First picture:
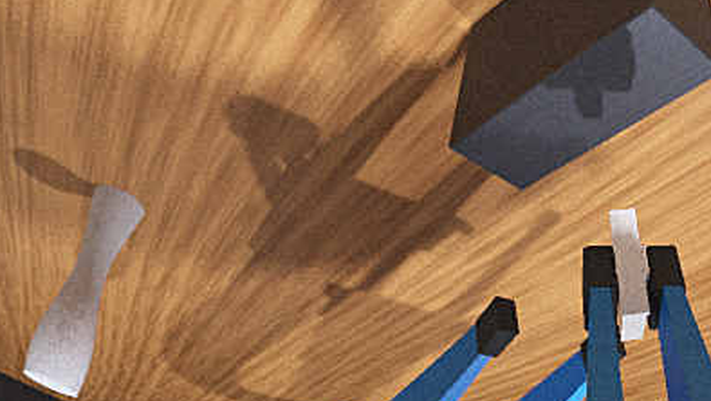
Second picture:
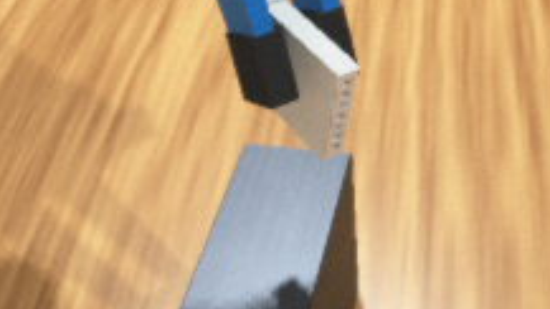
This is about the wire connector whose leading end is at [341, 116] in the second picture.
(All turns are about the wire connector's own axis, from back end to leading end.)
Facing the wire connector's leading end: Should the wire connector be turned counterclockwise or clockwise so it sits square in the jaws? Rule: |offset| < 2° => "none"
Counterclockwise

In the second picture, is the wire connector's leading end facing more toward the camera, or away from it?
Toward

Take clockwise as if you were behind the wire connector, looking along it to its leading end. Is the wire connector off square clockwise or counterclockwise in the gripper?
Counterclockwise

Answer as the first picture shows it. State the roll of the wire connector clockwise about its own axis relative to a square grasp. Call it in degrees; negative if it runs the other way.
-5

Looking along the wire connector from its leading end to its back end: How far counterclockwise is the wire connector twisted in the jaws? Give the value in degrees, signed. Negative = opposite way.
-5

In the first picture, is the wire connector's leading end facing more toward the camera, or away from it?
Away
